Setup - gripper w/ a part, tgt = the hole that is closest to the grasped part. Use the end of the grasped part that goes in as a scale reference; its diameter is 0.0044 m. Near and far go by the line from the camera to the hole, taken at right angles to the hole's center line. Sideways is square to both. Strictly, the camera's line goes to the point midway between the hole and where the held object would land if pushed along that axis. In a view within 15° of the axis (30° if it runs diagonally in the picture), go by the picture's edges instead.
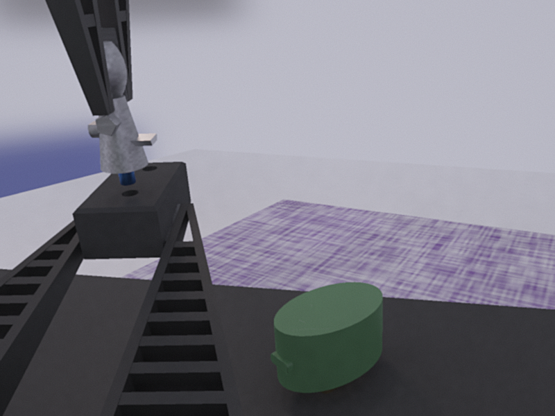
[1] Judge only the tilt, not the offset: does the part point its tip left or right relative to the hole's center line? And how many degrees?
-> 0 degrees
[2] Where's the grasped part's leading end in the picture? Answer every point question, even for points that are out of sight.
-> [128, 182]
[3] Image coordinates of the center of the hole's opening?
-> [130, 193]
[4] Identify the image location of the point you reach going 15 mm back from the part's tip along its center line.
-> [118, 133]
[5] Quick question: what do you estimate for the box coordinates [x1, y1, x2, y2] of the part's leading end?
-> [120, 180, 136, 185]
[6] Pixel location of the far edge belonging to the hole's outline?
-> [129, 190]
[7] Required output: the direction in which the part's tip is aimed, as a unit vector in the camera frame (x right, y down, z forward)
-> [0.04, 0.90, 0.43]
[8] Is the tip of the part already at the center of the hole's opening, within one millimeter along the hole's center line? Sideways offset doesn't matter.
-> no
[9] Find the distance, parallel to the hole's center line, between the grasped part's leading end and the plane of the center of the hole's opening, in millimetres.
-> 3 mm
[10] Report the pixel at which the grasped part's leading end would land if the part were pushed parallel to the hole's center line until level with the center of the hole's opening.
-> [130, 193]
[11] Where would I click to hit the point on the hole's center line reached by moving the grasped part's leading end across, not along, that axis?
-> [128, 182]
